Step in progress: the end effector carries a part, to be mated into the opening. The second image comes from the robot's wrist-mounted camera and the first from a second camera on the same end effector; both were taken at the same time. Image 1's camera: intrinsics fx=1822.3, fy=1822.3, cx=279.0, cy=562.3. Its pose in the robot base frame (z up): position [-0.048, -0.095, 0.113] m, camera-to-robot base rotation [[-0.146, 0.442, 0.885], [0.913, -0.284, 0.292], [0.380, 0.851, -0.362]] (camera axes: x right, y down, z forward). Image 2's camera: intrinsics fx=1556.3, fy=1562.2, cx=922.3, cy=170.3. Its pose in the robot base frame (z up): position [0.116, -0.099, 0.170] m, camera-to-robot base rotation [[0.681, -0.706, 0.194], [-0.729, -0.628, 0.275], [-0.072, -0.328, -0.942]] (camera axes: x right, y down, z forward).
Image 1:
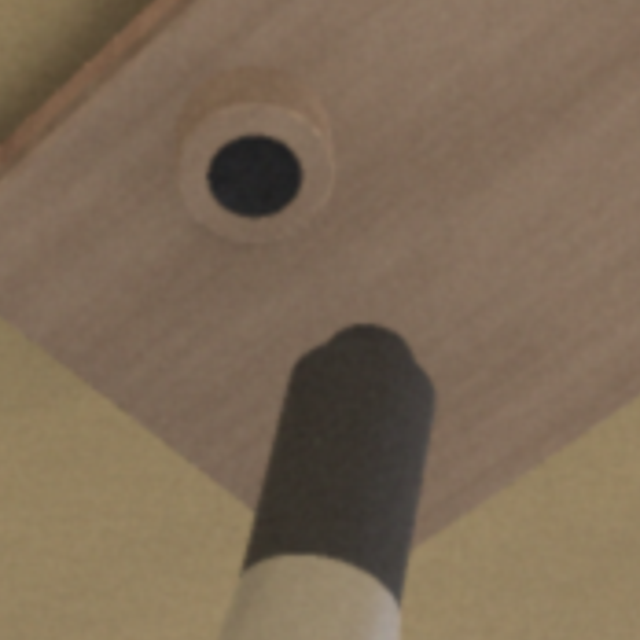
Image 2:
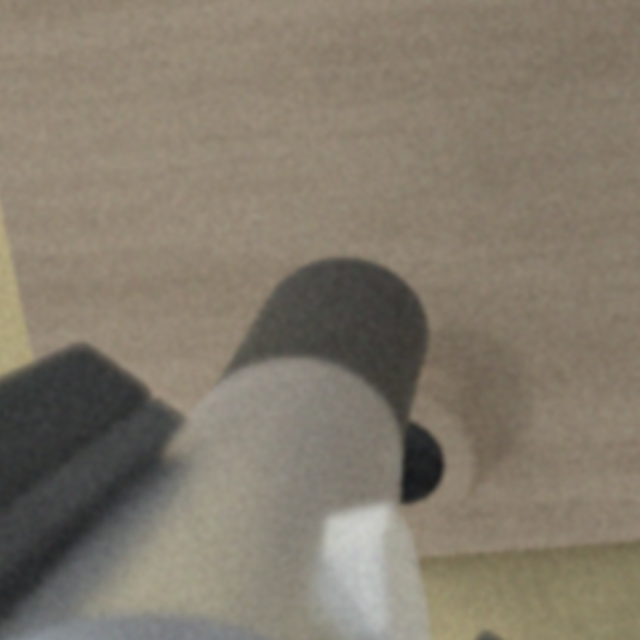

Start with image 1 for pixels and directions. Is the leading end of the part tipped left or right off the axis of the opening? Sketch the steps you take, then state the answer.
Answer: Leading end at [369, 356]
30 mm back along its center line: [319, 593]
If it were straight, that would be at [395, 568]
The difference has a component of 78.1 px left
At about 11.64 px/mm, that's 78.1 / 11.64 = 6.7 mm
Its back end leans asin(6.7 / 30) = 13° that way, so its leading end points right
Final answer: Right
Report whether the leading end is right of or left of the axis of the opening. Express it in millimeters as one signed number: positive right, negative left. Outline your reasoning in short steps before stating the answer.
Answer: Leading end at [369, 356], opening at [254, 177]
Gap along the axis ≈ 9.5 mm
Pushed straight in, it lands at [363, 299]
Its miss has a component of 96.5 px right
Scale that way ≈ 10.2 px/mm
Offset = 96.5 / 10.2 = 9.5 mm
Final answer: 9.5
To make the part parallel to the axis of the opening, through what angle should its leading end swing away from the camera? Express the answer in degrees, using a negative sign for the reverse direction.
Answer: 6
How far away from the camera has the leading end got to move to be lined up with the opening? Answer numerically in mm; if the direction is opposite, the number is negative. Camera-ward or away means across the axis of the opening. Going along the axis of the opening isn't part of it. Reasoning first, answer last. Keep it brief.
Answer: Image 1: leading end at [369, 356], opening at [254, 177]
Image 2: leading end at [352, 315], opening at [399, 462]
Let g be the gap along the axis, d the offset away from image 1's camera, and s the offset to the right in image 1
s ≈ 9.5 mm
In image 1 it looks 17.6 mm out along the axis: 0.52 g + 0.85 d - 0.04 s = 17.6
In image 2 it looks -6.9 mm out along the axis: 0.49 g - 0.86 d + 0.17 s = -6.9
Solving: g = 9.5 mm, d = 15.3 mm
Final answer: -15.3
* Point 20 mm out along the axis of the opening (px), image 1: [261, 298]
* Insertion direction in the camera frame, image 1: [-0.04, -0.68, 0.73]
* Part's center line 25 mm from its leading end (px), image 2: [309, 418]
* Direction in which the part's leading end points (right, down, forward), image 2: [-0.22, -0.23, 0.95]
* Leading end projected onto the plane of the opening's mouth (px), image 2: [390, 287]
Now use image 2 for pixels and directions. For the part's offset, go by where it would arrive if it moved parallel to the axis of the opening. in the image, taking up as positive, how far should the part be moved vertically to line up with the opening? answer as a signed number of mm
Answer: -18.0 mm
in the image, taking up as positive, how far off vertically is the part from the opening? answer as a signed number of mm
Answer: +18.0 mm
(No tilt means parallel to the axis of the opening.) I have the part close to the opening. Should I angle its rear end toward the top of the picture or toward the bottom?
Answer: Top
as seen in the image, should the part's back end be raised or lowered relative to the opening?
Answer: it should be raised.
